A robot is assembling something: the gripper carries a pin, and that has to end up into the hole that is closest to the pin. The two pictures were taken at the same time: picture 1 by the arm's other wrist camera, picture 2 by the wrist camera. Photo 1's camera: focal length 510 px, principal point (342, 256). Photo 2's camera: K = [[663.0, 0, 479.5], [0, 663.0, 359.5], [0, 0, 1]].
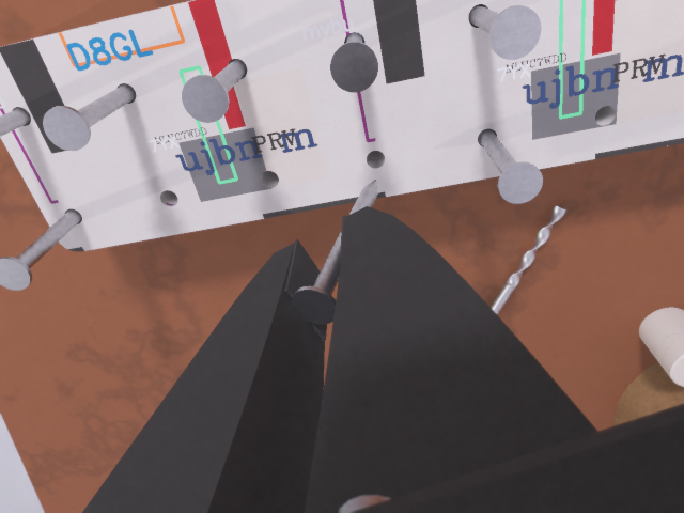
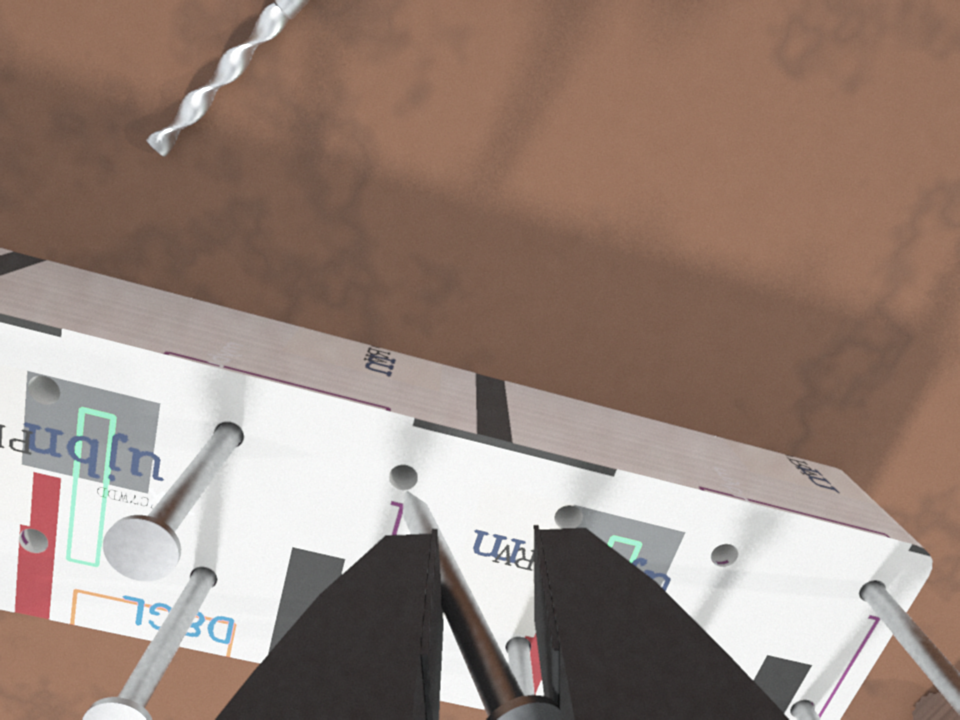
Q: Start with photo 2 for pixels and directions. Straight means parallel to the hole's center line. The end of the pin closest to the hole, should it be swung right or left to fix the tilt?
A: It should be swung right.
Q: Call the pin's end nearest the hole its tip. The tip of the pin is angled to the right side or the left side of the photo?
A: It is angled to the left side.
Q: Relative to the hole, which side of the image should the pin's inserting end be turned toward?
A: Right
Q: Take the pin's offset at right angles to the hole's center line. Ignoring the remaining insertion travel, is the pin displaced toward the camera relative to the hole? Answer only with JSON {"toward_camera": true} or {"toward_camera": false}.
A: {"toward_camera": true}
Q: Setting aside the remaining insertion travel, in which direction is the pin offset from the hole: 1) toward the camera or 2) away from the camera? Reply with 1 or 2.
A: 1
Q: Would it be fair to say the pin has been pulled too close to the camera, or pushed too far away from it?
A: pulled
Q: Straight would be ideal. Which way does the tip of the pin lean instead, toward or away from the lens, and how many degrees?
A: Away from the lens, 4.4°
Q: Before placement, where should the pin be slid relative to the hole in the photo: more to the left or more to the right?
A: It should be slid more to the left.
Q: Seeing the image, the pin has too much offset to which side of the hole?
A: The right
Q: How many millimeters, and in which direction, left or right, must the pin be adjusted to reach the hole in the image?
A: 1 mm, left
